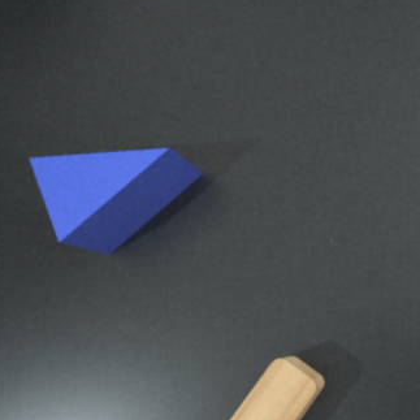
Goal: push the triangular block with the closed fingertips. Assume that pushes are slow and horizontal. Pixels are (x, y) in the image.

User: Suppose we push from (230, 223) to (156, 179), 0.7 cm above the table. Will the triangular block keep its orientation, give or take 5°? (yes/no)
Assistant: no
